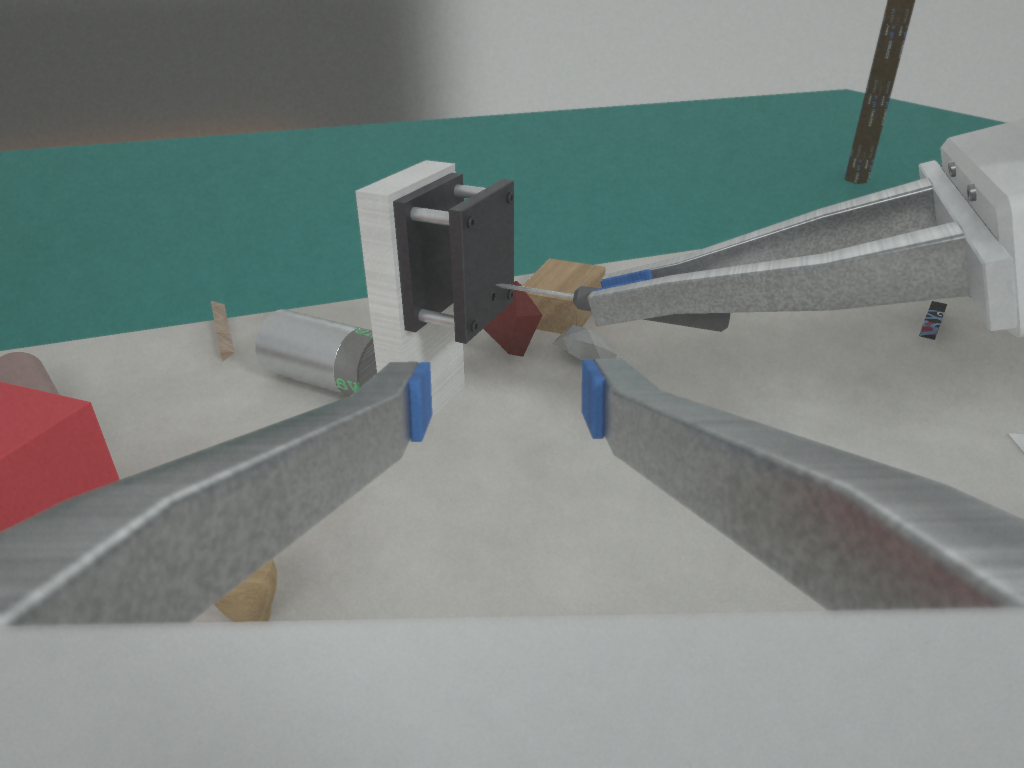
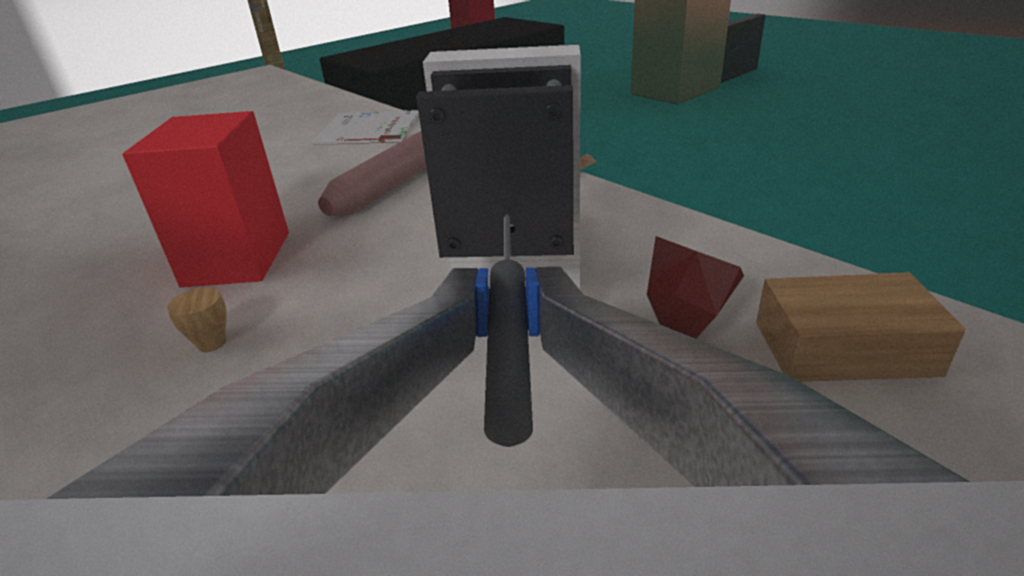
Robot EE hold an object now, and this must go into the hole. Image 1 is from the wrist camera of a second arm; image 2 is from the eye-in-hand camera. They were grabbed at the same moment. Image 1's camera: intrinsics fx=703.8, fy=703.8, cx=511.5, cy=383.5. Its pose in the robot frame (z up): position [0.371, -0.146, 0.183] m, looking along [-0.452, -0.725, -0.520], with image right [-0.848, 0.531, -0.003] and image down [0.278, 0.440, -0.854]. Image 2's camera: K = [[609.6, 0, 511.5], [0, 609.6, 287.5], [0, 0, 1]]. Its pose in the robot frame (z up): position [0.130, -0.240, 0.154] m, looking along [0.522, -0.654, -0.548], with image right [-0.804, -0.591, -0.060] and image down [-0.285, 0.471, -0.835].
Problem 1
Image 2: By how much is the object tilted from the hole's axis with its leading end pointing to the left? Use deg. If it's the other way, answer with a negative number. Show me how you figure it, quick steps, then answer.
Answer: Leading end at (507, 214)
50 mm back along its center line: (507, 306)
If it were straight, that would be at (492, 306)
The difference has a component of 14.5 px to the right
At about 4.13 px/mm, that's 14.5 / 4.13 = 3.5 mm
Its tail end leans asin(3.5 / 50) = 4° that way, so its leading end points to the left
Answer: 4
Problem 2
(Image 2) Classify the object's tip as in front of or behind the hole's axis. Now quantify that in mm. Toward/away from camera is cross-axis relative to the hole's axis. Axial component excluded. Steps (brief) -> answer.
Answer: Image 2: leading end at (507, 214), hole at (509, 229)
Image 1: leading end at (495, 284), hole at (493, 297)
Let g be the gap along the axis, d the offset away from image 2's camera, and s the offset to the right in image 2
s ≈ -1.6 mm
In image 2 it looks -4.5 mm out along the axis: 0.47 g + 0.88 d + 0.01 s = -4.5
In image 1 it looks -0.2 mm out along the axis: 0.91 g + 0.11 d + 0.4 s = -0.2
Solving: g = 1.2 mm, d = -5.7 mm
Answer: in front, 5.7 mm
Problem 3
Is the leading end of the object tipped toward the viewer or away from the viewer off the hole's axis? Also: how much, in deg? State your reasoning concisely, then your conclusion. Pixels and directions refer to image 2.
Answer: Leading end at (507, 214)
50 mm back along its center line: (507, 306)
If it were straight, that would be at (492, 306)
The difference has a component of 2.3 px toward the viewer
At about 3.36 px/mm, that's 2.3 / 3.36 = 0.7 mm
Its tail end leans asin(0.7 / 50) = 1° that way, so its leading end points away from the viewer
Answer: away, 1 deg
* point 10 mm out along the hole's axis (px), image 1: (515, 301)
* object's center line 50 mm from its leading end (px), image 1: (616, 303)
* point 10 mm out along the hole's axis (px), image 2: (507, 244)
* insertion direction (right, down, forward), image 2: [0.06, -0.55, 0.83]
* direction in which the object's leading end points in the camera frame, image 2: [-0.01, -0.55, 0.84]
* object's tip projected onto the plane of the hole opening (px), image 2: (507, 212)
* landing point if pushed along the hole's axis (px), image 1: (493, 284)
